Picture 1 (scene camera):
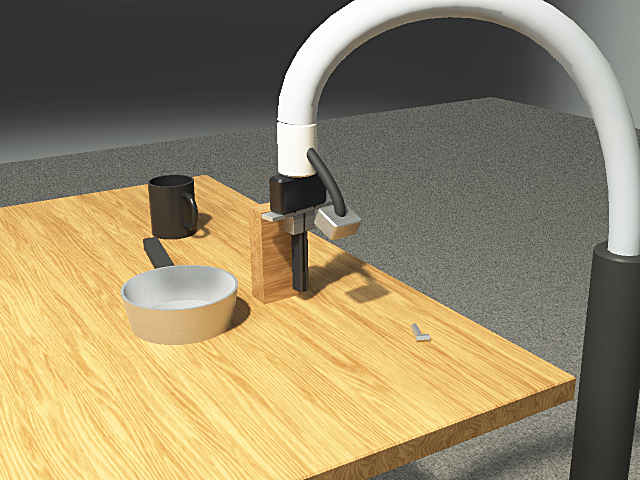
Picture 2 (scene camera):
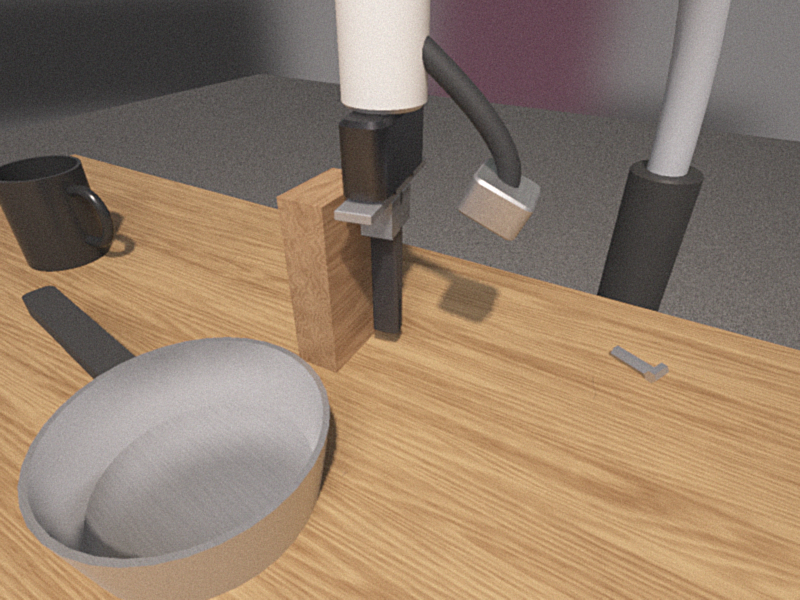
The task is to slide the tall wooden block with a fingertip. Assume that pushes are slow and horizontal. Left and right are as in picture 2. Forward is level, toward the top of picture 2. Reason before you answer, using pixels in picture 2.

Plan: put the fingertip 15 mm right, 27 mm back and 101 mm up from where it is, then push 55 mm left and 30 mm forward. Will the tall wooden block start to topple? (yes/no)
Center of mass: (334, 272)
Path: (409, 220) to (324, 201)
The push is 117 mm up, and the edge of the base is 17 mm past the center of mass.
Tipping takes table friction over about 0.1, and most tables have more.
Answer: yes
